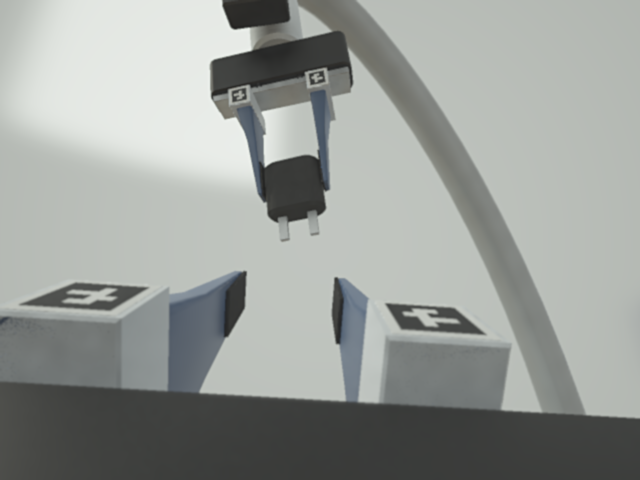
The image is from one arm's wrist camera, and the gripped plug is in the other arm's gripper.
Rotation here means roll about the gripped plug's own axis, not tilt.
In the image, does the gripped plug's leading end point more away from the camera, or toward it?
toward
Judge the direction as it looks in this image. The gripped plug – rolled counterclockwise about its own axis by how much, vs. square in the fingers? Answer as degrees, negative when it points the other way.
3
